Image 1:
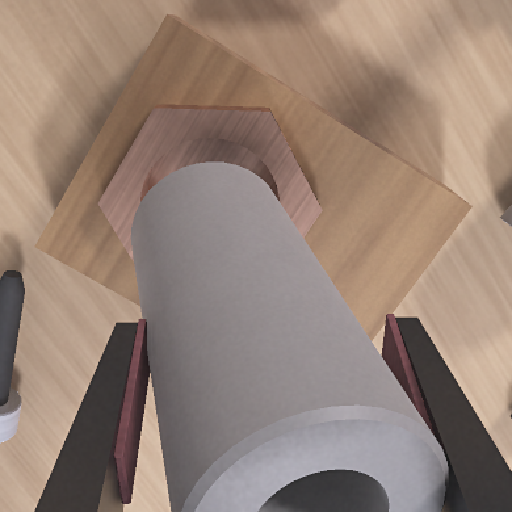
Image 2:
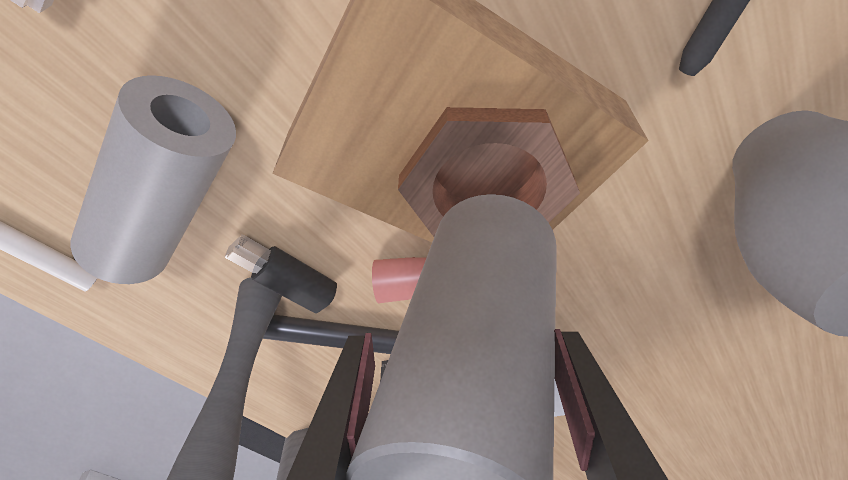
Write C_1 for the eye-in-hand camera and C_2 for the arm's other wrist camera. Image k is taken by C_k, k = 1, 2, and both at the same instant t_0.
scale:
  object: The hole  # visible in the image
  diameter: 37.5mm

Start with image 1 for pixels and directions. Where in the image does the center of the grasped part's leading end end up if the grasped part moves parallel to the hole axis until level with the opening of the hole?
[211, 203]
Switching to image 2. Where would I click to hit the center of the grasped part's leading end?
[494, 247]
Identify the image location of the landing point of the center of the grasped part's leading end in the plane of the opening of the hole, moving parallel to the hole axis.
[487, 193]
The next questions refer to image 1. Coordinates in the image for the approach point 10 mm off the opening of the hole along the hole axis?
[208, 218]
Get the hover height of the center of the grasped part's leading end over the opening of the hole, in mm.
25 mm
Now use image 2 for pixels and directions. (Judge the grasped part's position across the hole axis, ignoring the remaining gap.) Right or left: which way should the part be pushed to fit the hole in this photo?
It should be pushed to the right.
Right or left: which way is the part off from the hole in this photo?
It's off to the left.
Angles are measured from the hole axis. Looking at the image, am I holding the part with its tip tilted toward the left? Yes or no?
No
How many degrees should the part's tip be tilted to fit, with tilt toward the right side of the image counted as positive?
-10°
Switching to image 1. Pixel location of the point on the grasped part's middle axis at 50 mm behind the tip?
[263, 376]
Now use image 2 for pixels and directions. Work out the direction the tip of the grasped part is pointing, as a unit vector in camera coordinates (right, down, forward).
[0.21, -0.56, 0.80]
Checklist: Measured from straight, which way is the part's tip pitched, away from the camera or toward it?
The tip is pitched 12° away from the camera.
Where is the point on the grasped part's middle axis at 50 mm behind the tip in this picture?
[468, 381]
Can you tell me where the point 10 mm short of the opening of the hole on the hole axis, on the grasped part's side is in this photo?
[492, 211]
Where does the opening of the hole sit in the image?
[489, 191]
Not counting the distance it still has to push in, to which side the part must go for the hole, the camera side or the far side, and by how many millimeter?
To the camera side, 1 mm.
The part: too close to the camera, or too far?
Too far
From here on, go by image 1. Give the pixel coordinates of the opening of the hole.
[209, 207]
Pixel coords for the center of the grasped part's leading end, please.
[208, 233]
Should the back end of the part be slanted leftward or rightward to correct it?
It should be slanted leftward.
